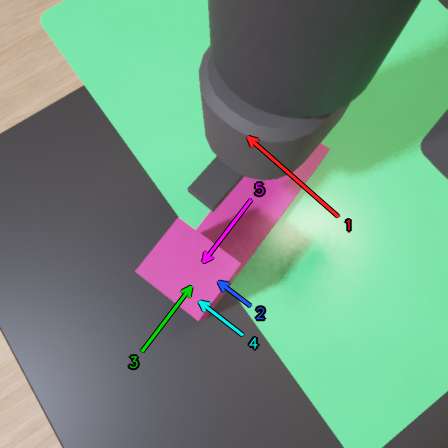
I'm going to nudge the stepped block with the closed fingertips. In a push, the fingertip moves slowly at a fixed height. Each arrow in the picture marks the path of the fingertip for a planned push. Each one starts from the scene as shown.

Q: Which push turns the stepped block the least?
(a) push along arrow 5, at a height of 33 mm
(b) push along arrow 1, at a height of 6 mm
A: (a)
